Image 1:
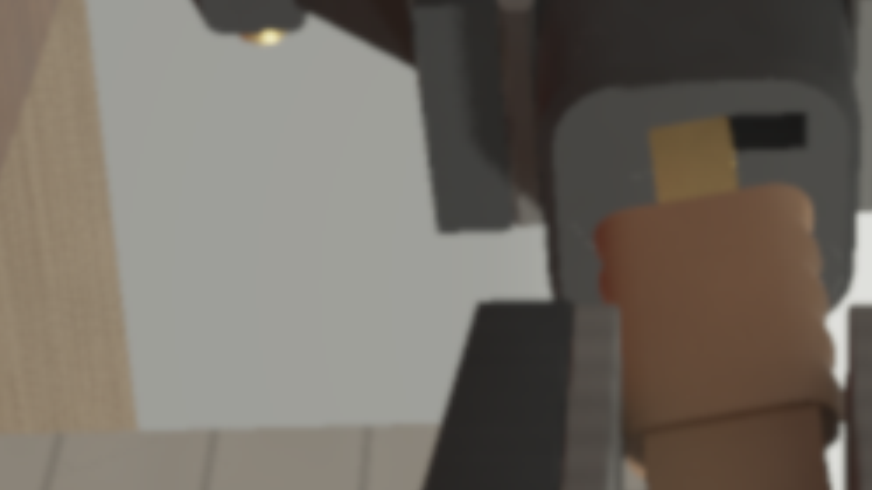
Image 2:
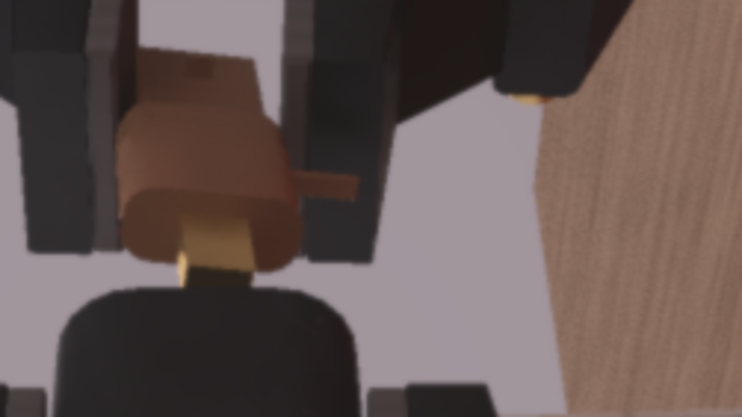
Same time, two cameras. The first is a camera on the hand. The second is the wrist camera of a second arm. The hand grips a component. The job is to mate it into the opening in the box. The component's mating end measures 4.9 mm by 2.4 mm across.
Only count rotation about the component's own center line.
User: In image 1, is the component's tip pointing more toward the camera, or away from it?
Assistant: Away
